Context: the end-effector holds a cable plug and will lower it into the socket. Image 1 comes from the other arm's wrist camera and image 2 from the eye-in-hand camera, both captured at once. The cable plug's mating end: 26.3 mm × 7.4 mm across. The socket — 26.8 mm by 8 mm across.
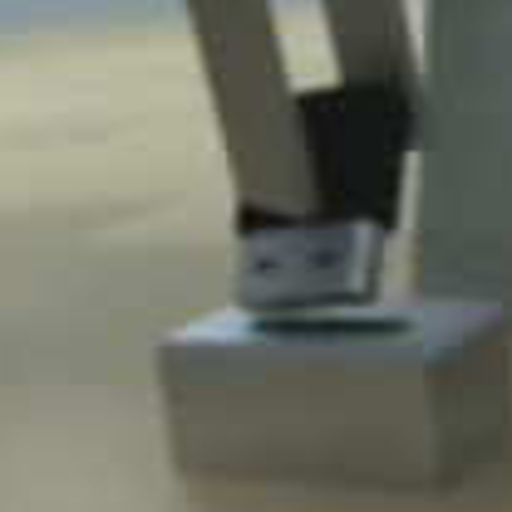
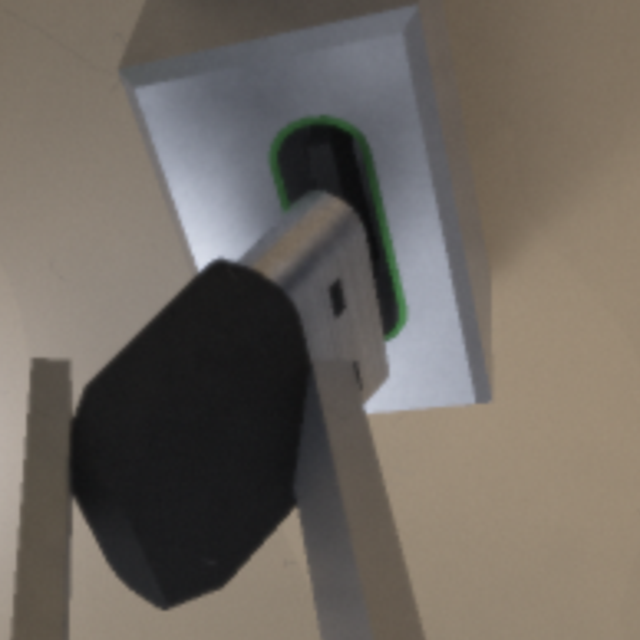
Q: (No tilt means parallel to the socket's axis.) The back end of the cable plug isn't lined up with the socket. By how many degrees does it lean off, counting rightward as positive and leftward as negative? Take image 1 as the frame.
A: +14.3°
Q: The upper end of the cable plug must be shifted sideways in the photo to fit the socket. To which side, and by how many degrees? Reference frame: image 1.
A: Left, 14.3°
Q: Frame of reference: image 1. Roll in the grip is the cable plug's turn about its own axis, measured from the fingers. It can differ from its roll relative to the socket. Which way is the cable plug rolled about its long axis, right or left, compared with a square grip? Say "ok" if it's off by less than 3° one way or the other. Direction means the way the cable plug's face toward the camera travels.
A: right
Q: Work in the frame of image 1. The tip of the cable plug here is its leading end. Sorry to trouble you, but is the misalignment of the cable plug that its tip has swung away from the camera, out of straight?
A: No
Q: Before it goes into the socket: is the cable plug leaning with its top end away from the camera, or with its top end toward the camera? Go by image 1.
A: away
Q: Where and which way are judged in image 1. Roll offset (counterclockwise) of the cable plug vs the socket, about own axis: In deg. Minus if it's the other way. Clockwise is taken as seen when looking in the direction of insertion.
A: -6.3
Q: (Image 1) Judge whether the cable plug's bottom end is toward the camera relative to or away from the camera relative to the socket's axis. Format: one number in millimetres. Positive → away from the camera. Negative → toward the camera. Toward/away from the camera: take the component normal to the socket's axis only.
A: 2
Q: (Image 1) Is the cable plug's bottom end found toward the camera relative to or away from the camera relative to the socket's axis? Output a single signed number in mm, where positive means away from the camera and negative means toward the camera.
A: 2
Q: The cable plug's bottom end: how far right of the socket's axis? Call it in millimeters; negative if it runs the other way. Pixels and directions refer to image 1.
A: -3
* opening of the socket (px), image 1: (329, 325)
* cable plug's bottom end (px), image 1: (304, 303)
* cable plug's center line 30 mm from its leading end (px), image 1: (328, 123)
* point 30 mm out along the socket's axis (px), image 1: (304, 133)
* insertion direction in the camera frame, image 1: [0.12, 0.93, 0.34]
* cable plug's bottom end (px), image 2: (348, 291)
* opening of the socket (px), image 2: (340, 239)
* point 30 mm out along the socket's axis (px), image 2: (311, 457)
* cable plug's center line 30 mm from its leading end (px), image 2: (148, 502)
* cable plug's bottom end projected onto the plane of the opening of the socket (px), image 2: (351, 270)
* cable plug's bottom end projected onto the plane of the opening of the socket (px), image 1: (307, 324)
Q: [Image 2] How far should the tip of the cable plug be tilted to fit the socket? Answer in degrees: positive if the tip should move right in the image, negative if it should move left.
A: -30.7°
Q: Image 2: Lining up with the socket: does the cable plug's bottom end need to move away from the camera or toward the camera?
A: toward
